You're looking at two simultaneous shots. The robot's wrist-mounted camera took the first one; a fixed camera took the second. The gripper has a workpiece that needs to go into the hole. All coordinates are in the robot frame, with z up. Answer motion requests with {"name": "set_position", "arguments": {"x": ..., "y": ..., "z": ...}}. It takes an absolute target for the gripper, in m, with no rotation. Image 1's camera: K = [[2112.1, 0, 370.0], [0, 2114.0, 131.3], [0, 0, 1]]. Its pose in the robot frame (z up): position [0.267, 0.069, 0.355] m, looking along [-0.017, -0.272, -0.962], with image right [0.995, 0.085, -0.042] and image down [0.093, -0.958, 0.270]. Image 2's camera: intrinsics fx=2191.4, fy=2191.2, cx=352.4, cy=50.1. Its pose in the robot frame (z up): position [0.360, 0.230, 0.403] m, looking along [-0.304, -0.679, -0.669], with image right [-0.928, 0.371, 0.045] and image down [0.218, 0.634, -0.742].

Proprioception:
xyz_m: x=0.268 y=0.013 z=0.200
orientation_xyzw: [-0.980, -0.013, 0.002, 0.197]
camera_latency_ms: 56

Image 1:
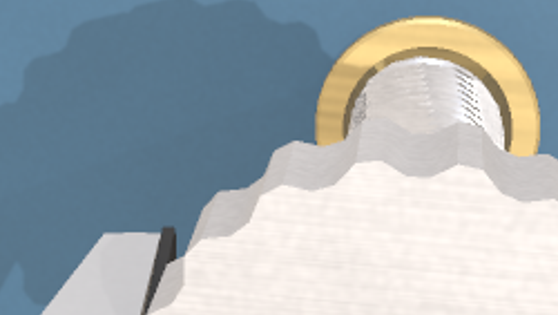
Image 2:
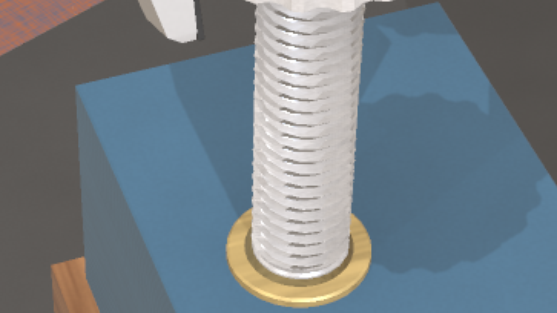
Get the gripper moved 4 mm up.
{"name": "set_position", "arguments": {"x": 0.268, "y": 0.013, "z": 0.204}}

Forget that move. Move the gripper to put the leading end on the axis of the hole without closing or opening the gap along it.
{"name": "set_position", "arguments": {"x": 0.268, "y": 0.013, "z": 0.200}}
